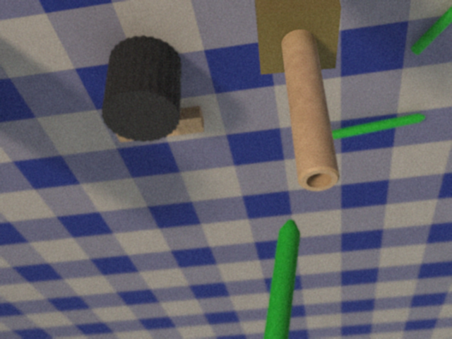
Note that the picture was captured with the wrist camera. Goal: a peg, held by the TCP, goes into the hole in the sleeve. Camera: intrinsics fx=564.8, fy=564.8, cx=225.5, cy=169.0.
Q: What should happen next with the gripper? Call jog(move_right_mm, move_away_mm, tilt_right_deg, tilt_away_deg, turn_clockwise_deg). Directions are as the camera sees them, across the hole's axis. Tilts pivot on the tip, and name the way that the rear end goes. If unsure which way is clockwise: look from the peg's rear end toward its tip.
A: jog(5.8, -12.0, 12, 1, 0)
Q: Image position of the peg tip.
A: (291, 221)
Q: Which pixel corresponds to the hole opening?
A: (319, 180)
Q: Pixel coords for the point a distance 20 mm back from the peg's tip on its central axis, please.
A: (277, 323)
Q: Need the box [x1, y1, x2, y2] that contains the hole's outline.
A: [306, 173, 331, 187]
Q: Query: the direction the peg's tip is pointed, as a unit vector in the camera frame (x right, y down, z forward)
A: [0.18, -0.81, 0.57]
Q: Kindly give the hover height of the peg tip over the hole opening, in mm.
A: 0.3 mm
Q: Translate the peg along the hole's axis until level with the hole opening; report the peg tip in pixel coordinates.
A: (291, 220)
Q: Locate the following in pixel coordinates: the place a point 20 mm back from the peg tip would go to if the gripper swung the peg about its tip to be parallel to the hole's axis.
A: (302, 324)
